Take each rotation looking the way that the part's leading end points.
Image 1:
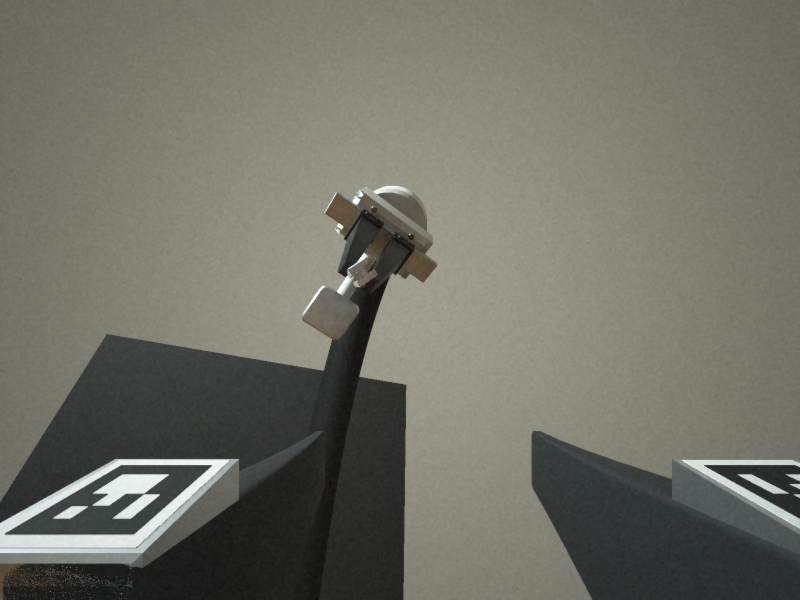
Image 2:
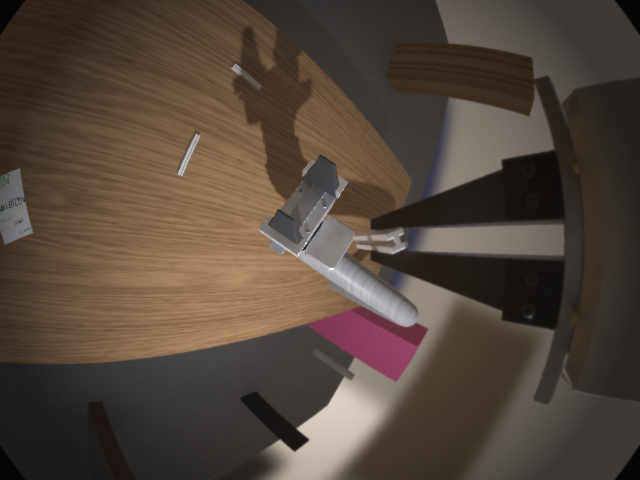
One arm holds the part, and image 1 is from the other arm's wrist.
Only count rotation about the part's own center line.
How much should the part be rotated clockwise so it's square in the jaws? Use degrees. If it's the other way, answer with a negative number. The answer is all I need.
21

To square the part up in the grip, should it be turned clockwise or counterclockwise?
Clockwise
